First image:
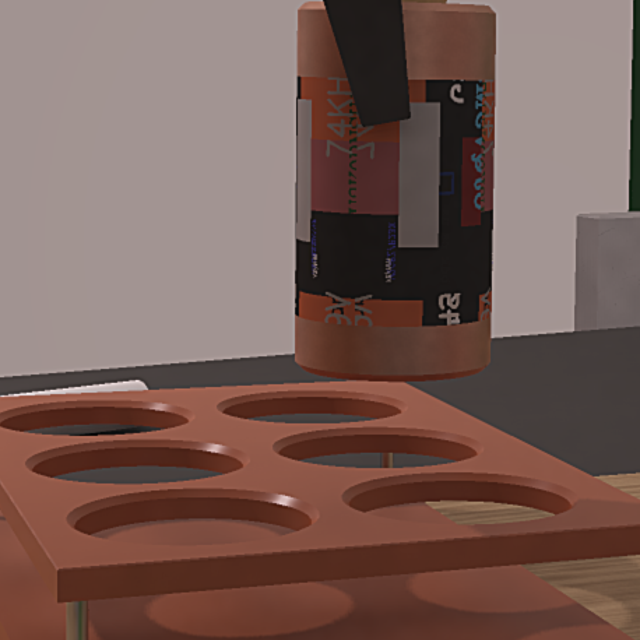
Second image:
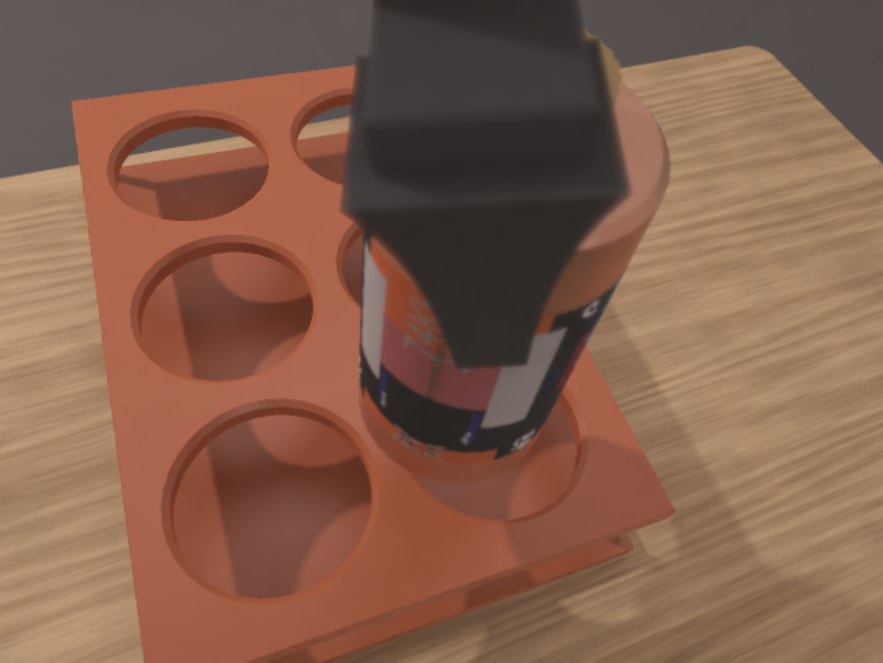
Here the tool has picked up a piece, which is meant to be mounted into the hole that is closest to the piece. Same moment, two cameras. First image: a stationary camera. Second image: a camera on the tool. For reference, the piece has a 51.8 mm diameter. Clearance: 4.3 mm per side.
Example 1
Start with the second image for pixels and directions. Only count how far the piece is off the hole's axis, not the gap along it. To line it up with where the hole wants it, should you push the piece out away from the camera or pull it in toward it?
Push out
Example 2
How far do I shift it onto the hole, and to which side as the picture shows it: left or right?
14.9 mm to the right
